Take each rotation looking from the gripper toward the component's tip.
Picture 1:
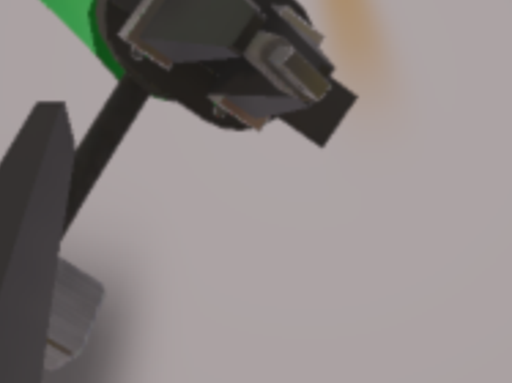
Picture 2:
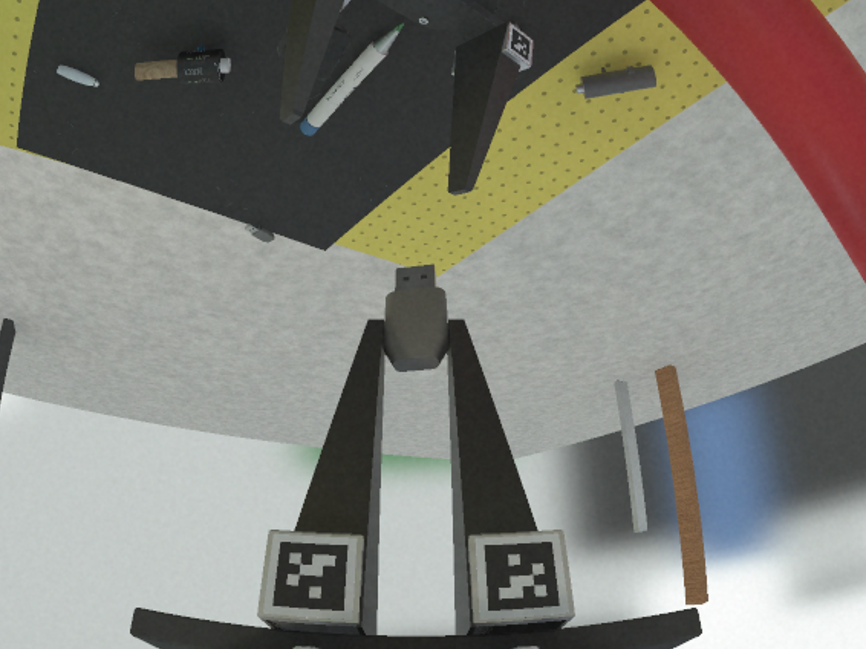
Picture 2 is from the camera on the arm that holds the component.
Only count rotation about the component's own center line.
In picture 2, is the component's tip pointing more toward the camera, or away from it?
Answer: away

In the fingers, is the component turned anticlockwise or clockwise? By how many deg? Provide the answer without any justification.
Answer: anticlockwise, 8°

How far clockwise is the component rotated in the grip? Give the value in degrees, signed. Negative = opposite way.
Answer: -8
